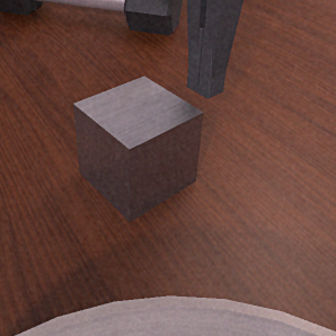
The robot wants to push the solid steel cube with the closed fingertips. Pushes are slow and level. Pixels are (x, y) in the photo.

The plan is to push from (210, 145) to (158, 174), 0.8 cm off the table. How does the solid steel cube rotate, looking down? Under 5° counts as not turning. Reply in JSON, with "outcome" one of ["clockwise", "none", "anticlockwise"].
{"outcome": "clockwise"}
